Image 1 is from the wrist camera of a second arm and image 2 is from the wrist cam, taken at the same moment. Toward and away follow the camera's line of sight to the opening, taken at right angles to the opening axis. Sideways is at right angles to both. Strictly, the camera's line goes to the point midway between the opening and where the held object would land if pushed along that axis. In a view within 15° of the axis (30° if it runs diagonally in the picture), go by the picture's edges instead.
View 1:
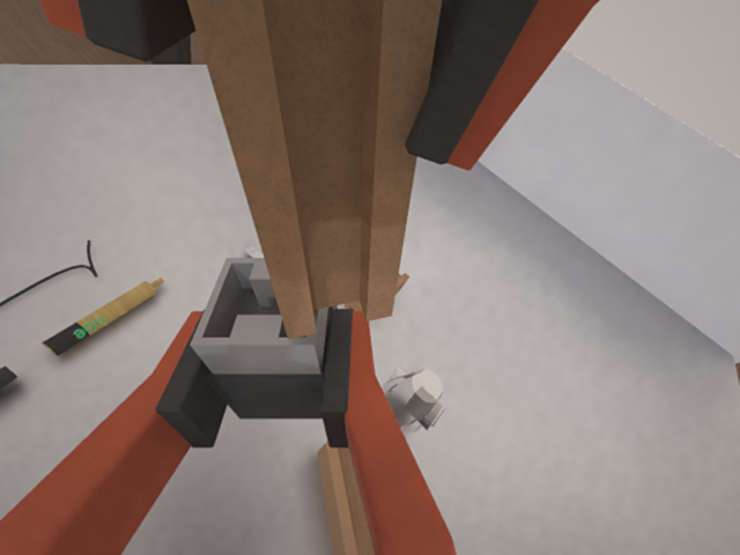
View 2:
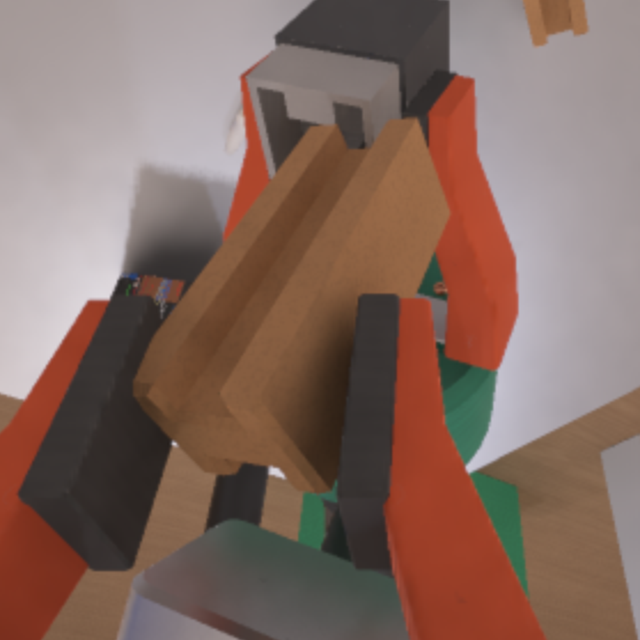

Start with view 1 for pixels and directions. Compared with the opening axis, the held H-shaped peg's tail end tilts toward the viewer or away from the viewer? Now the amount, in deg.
toward, 2 degrees
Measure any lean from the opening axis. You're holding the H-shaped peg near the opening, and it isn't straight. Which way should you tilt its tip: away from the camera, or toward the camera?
toward
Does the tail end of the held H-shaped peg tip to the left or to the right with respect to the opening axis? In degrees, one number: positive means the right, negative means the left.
+2
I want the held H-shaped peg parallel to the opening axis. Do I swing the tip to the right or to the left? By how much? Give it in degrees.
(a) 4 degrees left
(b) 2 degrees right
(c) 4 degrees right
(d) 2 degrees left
b
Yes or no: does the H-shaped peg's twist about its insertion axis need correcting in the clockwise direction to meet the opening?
Yes
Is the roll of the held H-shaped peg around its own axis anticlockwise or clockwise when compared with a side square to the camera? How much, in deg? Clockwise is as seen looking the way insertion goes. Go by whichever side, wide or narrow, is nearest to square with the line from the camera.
anticlockwise, 8 degrees
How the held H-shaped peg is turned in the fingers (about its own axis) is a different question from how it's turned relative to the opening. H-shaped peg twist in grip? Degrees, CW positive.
-17°
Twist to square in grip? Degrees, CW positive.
+17°
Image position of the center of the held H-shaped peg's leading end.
(331, 290)
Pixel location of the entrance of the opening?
(265, 296)
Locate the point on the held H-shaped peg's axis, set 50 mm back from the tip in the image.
(312, 58)
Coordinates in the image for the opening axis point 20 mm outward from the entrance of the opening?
(242, 237)
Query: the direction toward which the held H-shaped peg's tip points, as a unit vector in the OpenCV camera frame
[-0.04, 0.65, 0.76]
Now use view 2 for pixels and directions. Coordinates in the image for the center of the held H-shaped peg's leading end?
(384, 166)
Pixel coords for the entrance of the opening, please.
(315, 144)
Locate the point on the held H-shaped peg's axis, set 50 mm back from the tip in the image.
(271, 363)
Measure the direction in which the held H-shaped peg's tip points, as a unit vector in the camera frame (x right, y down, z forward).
[0.30, -0.68, 0.67]
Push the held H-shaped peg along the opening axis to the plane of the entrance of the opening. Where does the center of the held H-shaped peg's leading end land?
(388, 160)
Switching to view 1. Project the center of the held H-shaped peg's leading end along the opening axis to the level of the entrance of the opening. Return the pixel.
(332, 296)
